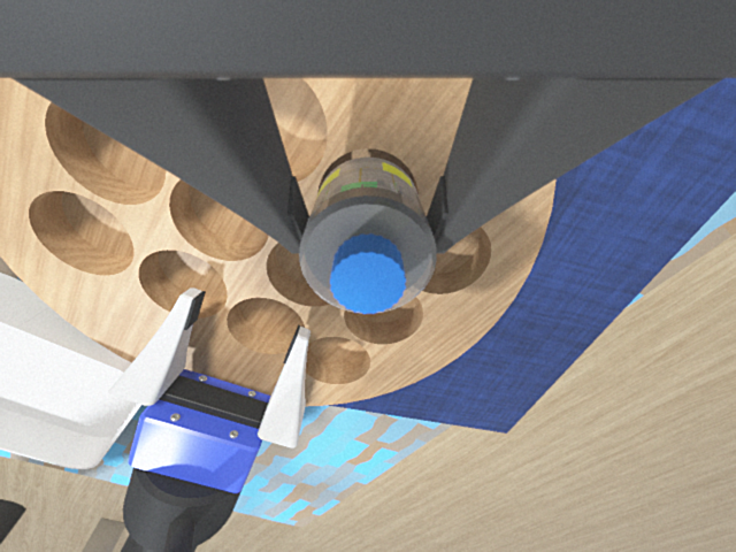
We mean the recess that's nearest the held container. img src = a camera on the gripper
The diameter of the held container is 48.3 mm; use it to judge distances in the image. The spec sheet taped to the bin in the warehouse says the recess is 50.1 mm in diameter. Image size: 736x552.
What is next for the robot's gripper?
It's lined up and straight, so push it straight in.
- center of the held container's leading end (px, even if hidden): (367, 208)
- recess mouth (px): (368, 201)
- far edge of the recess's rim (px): (367, 245)
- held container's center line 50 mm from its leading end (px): (367, 263)
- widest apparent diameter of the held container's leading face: 92 px
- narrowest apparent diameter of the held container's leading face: 87 px
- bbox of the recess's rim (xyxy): [317, 148, 418, 245]
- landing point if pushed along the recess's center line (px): (368, 202)
